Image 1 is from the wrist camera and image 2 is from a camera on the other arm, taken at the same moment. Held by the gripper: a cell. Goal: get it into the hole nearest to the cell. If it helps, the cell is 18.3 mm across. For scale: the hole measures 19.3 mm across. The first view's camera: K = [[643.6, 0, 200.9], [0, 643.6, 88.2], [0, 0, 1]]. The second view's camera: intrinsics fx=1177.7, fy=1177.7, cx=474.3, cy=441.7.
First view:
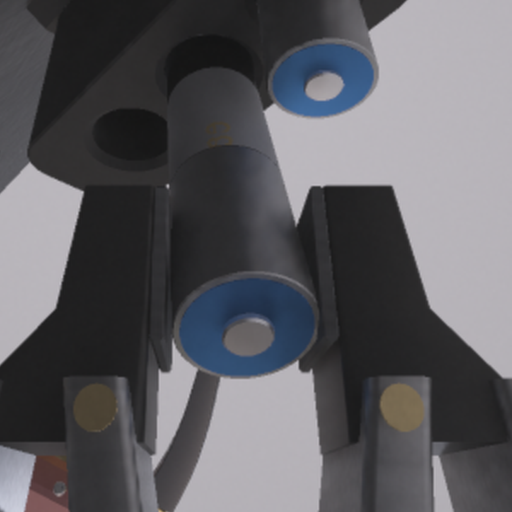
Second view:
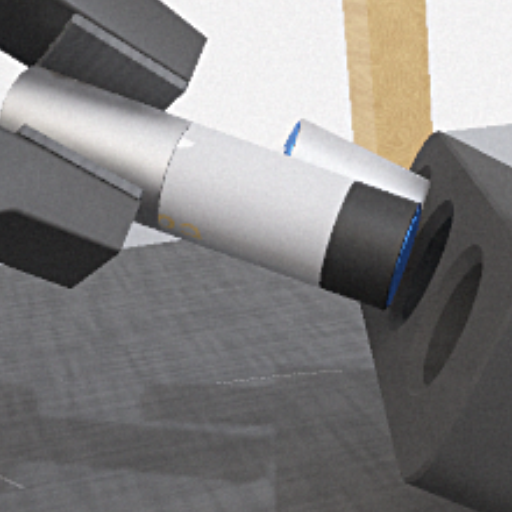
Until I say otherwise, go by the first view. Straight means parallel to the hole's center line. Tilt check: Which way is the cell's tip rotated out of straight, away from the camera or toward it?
The tip is rotated 17° away from the camera.
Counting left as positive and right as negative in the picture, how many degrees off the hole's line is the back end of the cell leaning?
-3°
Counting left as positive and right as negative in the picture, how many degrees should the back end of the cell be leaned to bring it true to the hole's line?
3°
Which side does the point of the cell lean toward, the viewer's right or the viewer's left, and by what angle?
The viewer's left, 3°
